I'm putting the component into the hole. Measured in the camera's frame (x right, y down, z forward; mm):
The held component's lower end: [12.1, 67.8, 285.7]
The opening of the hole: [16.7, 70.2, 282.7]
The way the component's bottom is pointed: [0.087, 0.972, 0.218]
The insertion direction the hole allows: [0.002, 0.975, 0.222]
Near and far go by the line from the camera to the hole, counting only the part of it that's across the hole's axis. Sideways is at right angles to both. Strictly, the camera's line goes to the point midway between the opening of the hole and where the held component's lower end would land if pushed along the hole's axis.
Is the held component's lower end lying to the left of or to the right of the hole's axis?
Left
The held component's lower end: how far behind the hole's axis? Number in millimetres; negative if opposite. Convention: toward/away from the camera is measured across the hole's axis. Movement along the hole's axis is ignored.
3.1
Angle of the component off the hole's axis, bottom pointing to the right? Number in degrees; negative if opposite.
5
